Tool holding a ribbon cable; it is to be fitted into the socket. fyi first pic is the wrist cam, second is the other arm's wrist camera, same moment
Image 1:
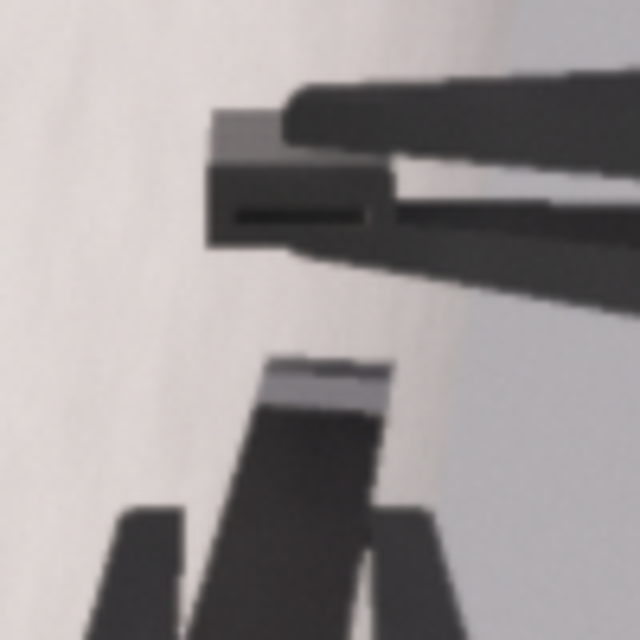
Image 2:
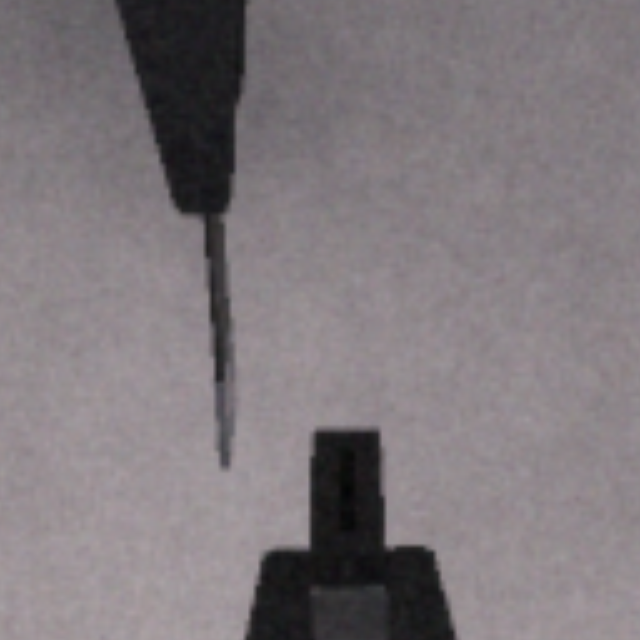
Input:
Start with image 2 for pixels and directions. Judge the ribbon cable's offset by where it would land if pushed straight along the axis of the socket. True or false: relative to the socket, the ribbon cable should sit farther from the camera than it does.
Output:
True
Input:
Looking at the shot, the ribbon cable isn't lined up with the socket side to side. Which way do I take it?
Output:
Right
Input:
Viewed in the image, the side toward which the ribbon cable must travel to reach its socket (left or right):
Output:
Right
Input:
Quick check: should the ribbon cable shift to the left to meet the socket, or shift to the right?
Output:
It should shift to the right.
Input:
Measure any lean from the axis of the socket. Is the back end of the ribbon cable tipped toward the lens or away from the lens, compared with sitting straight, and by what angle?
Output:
Away from the lens, 8°
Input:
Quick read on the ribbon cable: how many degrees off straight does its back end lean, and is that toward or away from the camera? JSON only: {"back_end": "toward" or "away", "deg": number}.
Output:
{"back_end": "away", "deg": 8}
